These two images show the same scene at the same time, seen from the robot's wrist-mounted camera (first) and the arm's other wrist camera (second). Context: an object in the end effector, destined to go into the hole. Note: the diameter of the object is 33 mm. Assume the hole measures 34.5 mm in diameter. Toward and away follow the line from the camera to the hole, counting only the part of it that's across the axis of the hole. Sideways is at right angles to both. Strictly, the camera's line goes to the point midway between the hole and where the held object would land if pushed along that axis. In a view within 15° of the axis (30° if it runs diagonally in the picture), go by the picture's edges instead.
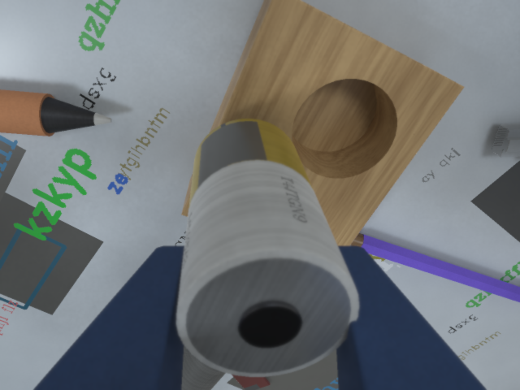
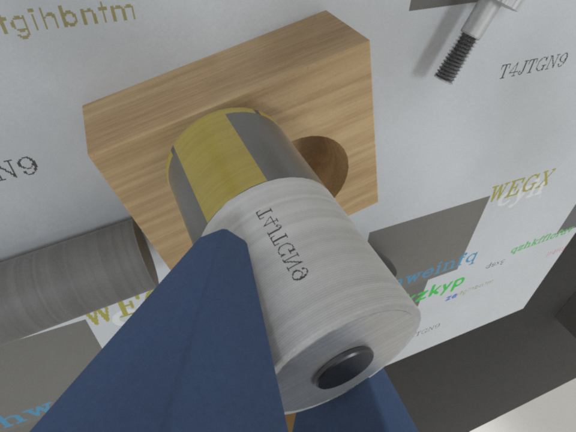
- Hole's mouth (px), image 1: (344, 132)
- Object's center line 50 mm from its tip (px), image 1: (263, 279)
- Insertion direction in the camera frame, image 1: [-0.04, -0.52, 0.86]
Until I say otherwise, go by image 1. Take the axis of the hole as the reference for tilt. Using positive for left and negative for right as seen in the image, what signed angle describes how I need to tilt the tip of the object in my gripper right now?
-3°
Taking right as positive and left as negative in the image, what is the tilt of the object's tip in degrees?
-3°
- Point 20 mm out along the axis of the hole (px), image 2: (329, 220)
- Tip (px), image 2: (228, 162)
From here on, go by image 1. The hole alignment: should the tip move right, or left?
Right
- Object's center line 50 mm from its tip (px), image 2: (314, 314)
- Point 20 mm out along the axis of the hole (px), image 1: (360, 158)
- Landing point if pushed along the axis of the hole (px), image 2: (219, 145)
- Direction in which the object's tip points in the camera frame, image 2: [-0.42, -0.66, 0.62]
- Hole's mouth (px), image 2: (302, 181)
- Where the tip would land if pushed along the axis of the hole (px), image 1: (246, 156)
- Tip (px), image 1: (246, 168)
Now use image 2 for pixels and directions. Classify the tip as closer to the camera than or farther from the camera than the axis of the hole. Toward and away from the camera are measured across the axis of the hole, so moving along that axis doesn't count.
Closer
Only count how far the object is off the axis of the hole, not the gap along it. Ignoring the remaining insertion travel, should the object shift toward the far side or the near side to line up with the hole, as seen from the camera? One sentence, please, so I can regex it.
It should shift toward the far side.
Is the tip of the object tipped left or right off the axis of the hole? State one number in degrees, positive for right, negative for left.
-1
